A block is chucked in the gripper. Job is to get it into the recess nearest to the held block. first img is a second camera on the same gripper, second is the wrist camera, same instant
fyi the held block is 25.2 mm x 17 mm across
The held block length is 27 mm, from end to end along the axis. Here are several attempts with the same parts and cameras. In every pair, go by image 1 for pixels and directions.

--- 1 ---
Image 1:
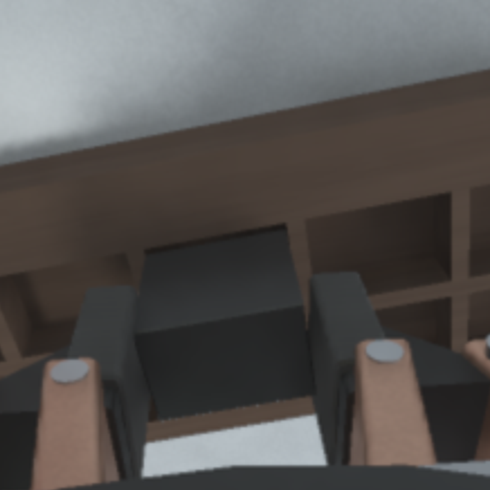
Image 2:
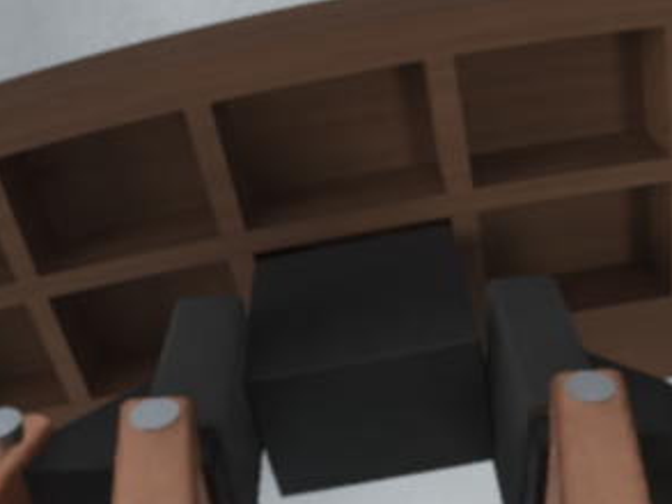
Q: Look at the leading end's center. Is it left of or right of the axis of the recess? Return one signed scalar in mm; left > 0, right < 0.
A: 0.0
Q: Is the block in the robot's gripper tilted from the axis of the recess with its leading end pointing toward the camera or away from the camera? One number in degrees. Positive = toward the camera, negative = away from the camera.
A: 0
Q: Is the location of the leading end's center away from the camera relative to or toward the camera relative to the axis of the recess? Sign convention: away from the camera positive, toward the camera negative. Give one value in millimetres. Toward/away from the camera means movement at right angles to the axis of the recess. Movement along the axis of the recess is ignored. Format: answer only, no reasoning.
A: 0.1
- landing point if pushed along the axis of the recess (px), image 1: [224, 280]

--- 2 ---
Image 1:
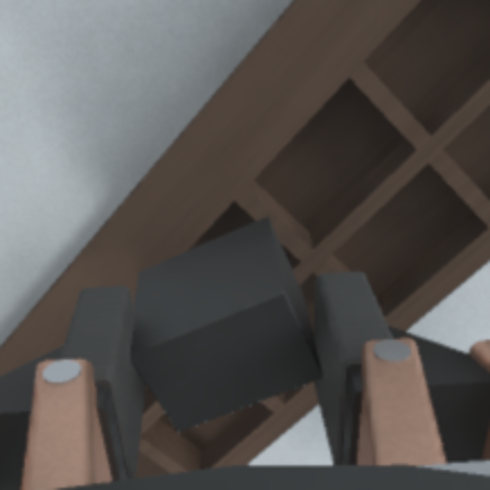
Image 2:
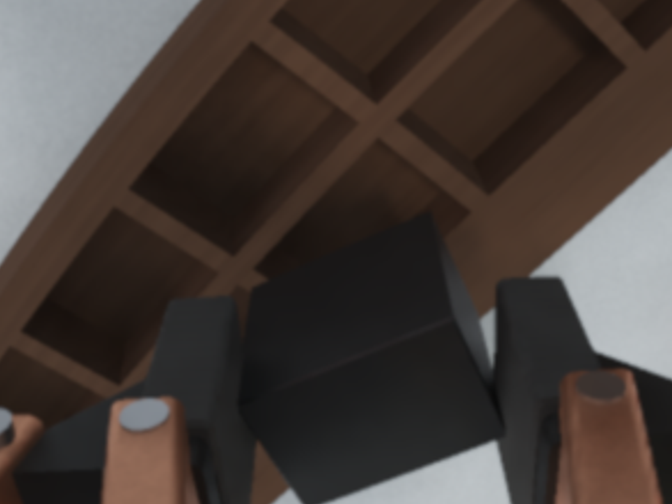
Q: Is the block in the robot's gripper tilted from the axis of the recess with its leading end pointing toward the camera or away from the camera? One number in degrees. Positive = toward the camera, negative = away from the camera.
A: 5
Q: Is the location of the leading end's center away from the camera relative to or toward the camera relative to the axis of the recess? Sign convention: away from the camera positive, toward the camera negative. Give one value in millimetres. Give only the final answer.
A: -3.2
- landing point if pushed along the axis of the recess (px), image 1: [225, 262]

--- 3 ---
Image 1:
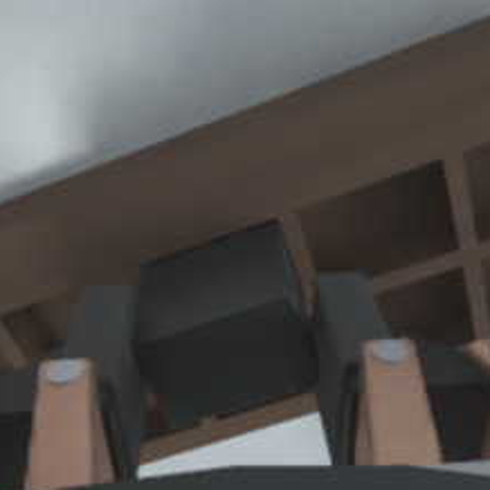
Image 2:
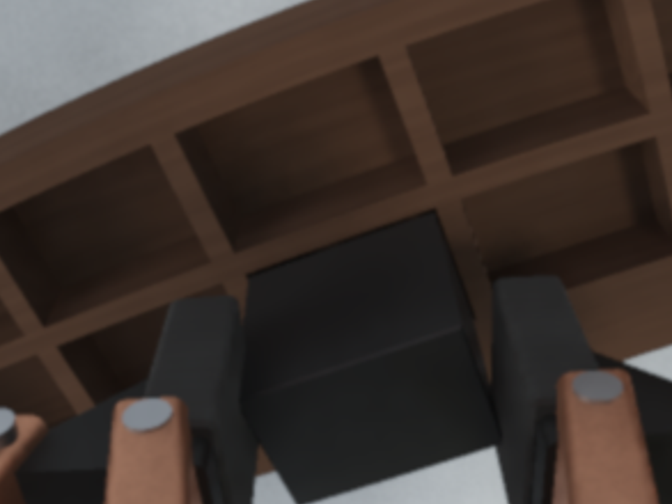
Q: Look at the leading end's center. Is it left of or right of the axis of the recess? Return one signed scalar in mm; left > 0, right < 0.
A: 0.0
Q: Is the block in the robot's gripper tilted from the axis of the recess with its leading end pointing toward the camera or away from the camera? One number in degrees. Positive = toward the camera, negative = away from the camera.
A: 0
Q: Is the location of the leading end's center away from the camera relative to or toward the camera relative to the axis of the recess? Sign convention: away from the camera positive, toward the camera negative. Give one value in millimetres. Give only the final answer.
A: 0.0
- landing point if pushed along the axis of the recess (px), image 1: [225, 283]
